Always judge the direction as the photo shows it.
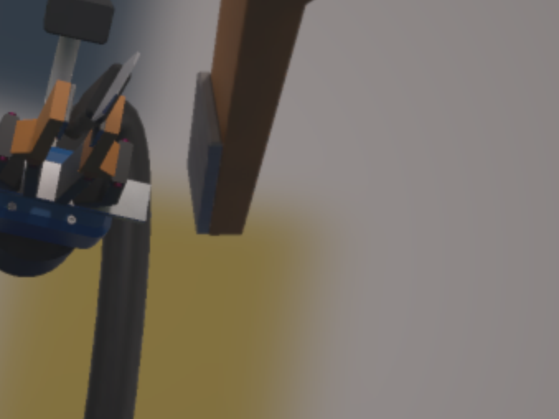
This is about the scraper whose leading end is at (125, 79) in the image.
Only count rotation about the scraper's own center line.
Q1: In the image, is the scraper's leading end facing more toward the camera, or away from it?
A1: toward
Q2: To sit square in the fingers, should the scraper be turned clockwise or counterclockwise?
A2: counterclockwise
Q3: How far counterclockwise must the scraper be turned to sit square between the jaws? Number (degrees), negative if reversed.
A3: 18
